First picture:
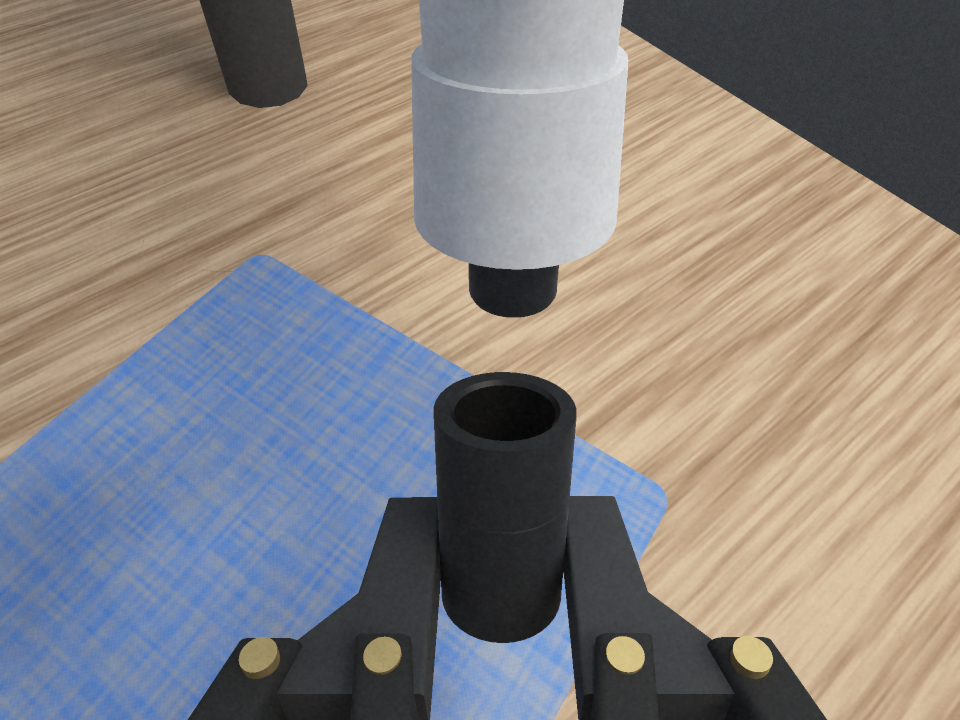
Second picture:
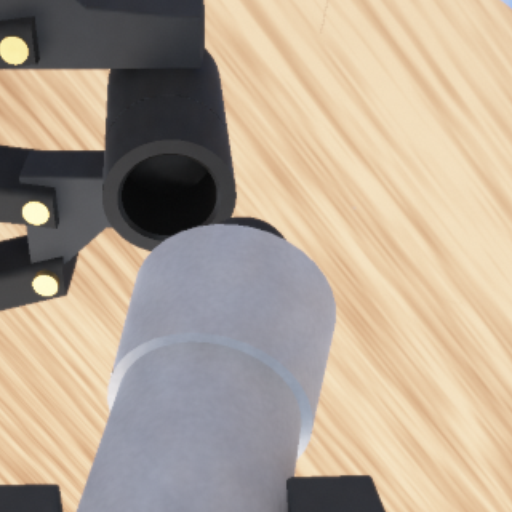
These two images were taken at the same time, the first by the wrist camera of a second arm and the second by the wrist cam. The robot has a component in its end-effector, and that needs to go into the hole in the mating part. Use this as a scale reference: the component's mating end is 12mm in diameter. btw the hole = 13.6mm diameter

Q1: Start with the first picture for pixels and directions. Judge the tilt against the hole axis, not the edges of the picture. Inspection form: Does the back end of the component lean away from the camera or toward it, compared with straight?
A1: The back end leans 13° toward the camera.
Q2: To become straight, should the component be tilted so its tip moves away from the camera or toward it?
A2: It should be tilted so its tip moves toward the camera.
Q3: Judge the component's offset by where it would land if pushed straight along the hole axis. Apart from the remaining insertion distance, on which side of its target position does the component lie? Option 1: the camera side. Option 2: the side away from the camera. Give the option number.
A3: 2
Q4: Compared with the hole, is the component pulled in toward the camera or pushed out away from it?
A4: Pushed out
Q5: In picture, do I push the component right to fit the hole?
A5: No
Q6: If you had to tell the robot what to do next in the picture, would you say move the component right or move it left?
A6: I'd say move it left.
